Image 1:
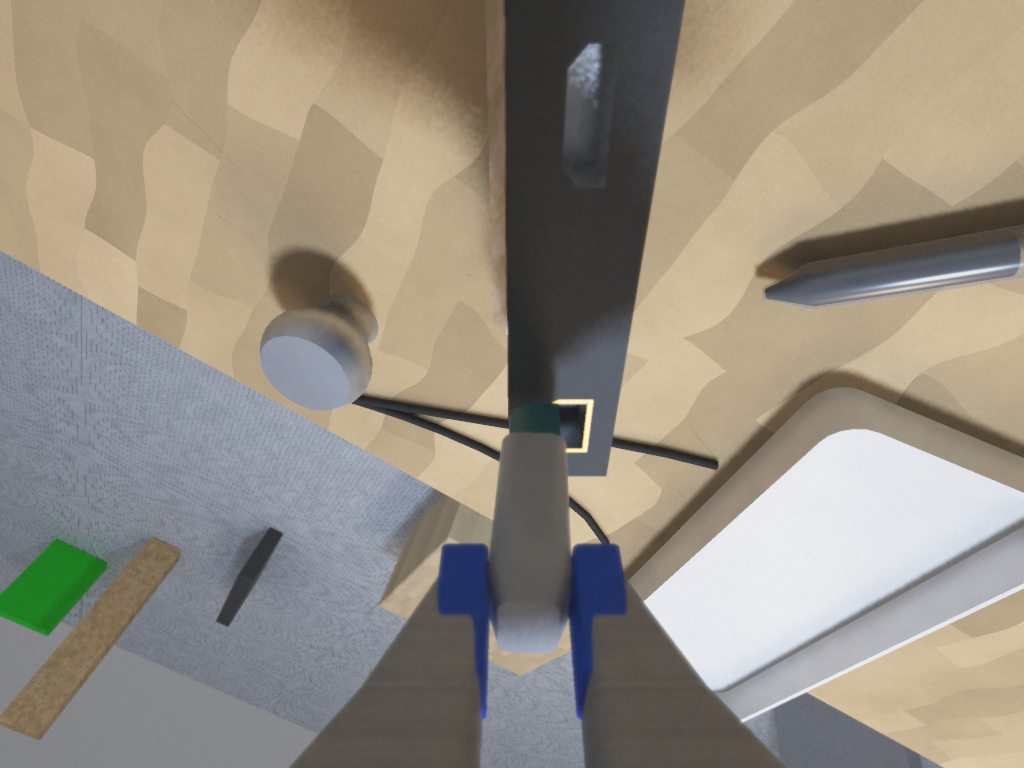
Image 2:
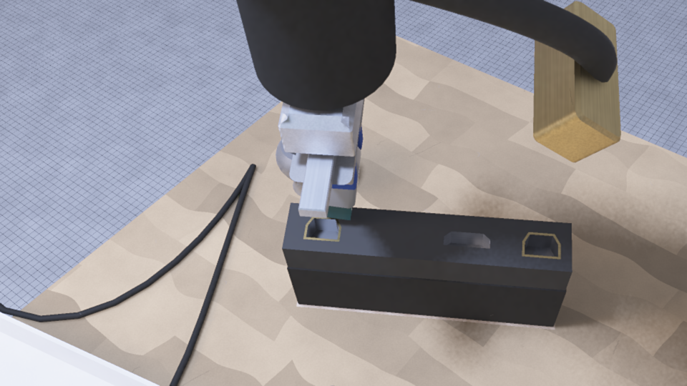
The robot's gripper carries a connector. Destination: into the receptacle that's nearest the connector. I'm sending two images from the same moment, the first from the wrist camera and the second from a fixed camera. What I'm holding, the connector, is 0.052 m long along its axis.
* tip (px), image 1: (534,429)
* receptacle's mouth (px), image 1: (562,426)
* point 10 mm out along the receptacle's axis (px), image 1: (565,455)
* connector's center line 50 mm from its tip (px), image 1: (528,616)
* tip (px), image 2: (336,209)
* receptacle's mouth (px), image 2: (323,228)
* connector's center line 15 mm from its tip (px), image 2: (337,193)
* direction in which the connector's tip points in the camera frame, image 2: [-0.04, 0.55, 0.84]
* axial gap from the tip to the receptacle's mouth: 7.3 mm
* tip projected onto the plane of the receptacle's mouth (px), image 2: (337,216)
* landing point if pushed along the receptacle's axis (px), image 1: (533,408)

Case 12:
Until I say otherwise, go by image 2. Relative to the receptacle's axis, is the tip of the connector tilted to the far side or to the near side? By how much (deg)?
near side, 1°

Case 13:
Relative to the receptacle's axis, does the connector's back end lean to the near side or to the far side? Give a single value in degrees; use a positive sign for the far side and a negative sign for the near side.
1

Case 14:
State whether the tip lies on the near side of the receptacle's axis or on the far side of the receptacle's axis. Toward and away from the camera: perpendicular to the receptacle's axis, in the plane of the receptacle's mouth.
far side

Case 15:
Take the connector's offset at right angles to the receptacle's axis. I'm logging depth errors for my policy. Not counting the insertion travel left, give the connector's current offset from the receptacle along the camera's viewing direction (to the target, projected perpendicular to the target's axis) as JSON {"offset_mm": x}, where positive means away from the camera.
{"offset_mm": 5.5}

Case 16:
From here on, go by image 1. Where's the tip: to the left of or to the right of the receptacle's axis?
left

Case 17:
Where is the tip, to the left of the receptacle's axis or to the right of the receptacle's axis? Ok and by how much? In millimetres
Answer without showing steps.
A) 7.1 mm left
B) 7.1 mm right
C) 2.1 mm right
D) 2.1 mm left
A
